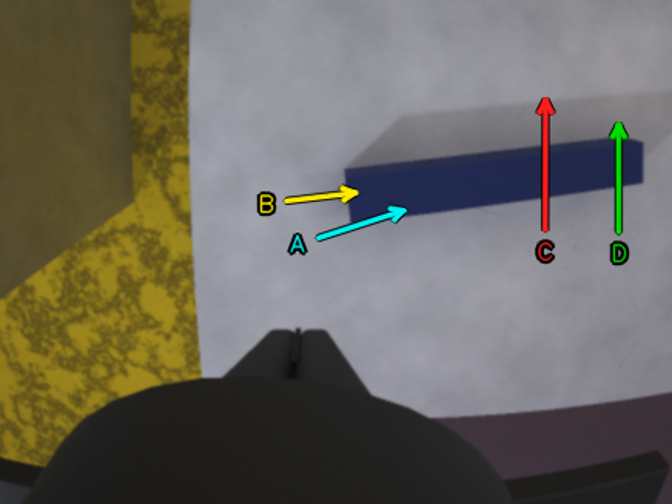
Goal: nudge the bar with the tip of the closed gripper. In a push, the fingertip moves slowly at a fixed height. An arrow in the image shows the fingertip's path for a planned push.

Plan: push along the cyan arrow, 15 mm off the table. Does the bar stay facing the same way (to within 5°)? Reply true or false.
true
